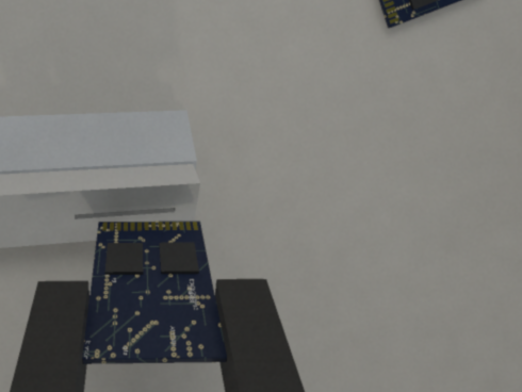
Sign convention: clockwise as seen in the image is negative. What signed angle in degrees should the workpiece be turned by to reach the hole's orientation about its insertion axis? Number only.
-3
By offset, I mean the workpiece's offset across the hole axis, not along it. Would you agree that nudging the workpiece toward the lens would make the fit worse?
No
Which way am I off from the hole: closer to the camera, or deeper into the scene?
Deeper into the scene.
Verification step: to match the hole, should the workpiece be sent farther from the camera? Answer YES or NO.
NO
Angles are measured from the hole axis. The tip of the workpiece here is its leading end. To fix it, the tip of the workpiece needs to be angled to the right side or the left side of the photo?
It needs to be angled to the left side.
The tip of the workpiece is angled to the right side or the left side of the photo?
It is angled to the right side.
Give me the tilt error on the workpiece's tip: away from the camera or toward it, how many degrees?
Away from the camera, 8°
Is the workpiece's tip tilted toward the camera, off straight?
No.
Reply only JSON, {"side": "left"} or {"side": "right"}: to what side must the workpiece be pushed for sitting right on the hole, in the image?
{"side": "left"}
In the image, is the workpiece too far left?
No
